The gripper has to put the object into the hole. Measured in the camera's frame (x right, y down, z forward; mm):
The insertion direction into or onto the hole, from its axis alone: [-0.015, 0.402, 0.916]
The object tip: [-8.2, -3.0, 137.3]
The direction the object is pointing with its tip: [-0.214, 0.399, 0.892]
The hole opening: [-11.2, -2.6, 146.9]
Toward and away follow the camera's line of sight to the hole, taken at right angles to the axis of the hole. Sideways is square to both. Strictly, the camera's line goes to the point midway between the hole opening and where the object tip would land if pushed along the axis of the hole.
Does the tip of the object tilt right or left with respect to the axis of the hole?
Left
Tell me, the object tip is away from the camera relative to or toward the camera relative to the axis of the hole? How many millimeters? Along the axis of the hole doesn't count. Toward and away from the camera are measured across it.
3.8 mm toward
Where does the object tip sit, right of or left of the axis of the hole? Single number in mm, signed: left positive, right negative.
-2.4
